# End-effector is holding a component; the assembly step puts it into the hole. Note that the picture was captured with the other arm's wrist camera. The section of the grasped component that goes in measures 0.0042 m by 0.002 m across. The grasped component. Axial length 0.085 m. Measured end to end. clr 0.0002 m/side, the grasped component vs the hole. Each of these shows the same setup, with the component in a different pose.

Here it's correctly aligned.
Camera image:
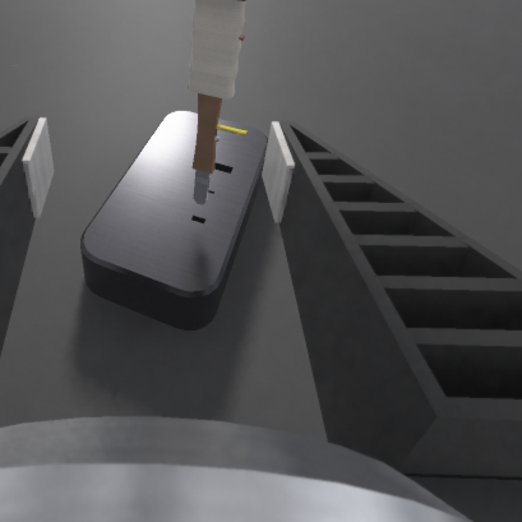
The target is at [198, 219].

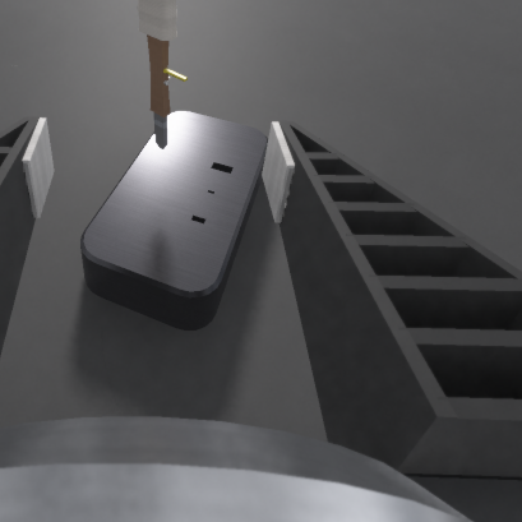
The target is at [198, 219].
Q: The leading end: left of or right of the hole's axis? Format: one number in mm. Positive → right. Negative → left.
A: -13.9
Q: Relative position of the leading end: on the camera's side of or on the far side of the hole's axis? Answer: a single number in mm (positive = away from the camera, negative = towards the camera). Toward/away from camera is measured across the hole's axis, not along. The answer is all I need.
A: +16.9
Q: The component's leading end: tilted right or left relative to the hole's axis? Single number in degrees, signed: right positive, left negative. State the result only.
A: +2
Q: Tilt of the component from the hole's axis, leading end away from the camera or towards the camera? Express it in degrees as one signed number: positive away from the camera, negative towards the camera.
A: +1
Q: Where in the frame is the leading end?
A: [161, 147]

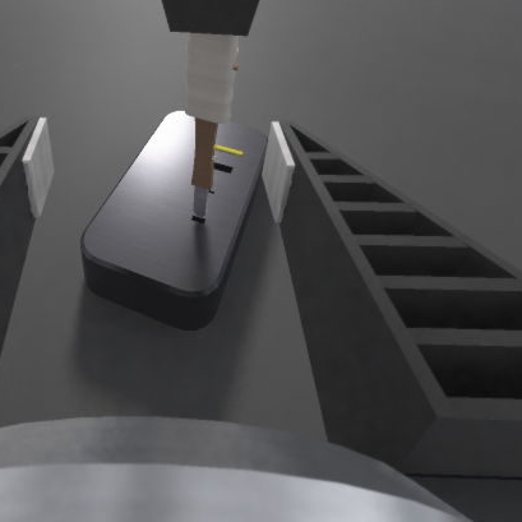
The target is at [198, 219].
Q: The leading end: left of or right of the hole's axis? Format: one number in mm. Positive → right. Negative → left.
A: +0.3
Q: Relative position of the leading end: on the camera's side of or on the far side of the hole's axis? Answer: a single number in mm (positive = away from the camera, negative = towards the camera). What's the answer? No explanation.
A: +1.2
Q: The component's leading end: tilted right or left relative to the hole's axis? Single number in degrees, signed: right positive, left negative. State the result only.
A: +1
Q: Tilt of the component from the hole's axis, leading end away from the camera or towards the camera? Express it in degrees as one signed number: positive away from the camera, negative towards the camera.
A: +3
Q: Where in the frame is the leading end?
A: [199, 215]

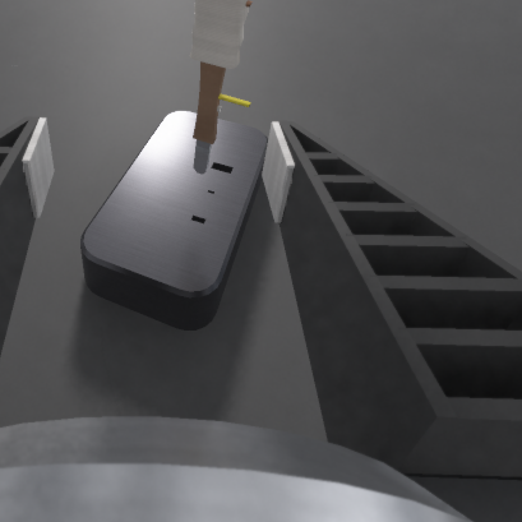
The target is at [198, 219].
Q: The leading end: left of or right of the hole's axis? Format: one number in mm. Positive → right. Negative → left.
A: -0.9
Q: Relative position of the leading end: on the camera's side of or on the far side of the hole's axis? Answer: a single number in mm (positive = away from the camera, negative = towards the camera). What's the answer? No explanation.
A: +3.6
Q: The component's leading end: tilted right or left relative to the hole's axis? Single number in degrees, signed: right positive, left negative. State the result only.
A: -1
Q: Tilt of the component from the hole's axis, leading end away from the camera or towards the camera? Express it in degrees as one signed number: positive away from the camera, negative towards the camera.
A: +5
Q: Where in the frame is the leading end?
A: [200, 172]

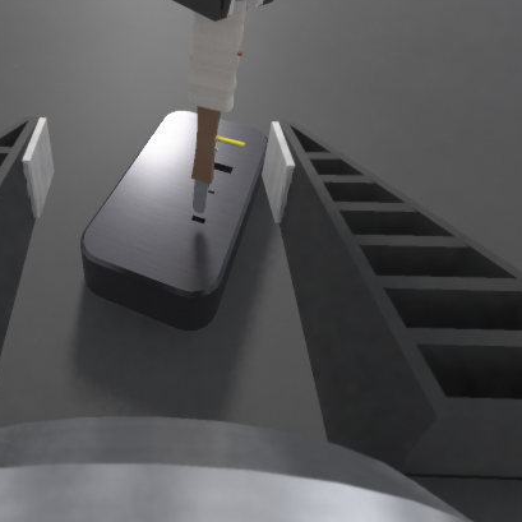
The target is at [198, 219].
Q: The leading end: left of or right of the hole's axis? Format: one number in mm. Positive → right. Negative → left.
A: -0.1
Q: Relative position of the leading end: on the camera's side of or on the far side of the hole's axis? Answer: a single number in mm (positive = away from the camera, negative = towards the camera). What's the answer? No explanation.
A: 0.0
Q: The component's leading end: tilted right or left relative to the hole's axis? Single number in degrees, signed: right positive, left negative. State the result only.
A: 0
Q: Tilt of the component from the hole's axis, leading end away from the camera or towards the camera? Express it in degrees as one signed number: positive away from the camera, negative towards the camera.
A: 0
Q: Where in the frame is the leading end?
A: [199, 212]
